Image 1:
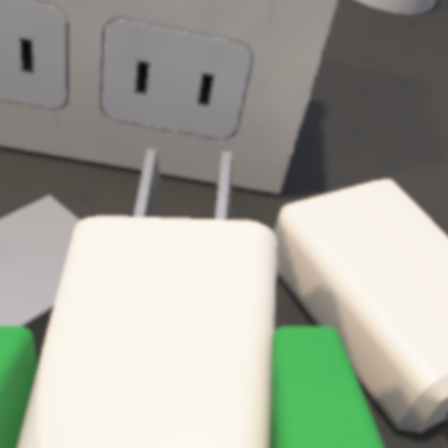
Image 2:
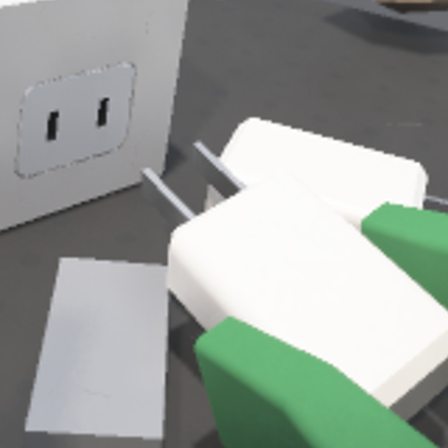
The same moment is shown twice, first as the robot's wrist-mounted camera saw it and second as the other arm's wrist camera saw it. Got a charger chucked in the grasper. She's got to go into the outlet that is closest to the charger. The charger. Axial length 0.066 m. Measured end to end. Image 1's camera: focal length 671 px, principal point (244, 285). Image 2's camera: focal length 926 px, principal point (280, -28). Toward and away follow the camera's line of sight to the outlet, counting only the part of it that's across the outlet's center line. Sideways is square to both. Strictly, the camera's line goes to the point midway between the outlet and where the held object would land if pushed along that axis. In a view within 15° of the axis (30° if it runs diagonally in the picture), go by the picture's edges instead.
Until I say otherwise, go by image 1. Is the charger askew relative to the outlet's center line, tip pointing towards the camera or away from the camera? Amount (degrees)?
7 degrees towards
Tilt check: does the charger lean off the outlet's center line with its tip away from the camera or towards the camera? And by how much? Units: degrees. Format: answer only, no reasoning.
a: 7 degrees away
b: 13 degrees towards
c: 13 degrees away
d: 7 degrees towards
d
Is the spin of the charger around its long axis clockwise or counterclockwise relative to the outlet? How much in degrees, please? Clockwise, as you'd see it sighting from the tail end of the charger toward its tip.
11 degrees counterclockwise
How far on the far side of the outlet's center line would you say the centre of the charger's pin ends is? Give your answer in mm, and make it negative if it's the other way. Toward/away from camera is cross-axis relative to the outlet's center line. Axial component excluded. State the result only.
-1
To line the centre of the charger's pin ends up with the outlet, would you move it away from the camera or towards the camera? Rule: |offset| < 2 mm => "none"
none
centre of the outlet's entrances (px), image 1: (174, 83)
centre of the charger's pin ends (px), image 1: (190, 162)
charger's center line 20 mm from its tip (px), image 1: (178, 253)
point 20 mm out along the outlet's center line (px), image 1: (162, 143)
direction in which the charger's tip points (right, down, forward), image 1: [0.05, -0.81, 0.59]
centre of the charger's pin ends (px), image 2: (169, 165)
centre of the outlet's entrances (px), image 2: (78, 119)
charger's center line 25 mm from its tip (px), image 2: (247, 244)
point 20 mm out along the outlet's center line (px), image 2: (131, 164)
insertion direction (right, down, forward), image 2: [-0.68, -0.36, 0.64]
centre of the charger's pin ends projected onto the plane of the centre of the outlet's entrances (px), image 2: (99, 108)
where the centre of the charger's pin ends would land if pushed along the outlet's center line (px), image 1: (201, 83)
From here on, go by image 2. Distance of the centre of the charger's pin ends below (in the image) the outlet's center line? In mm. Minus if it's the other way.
-5
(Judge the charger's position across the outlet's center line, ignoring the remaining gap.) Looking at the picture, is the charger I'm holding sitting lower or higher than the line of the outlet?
higher
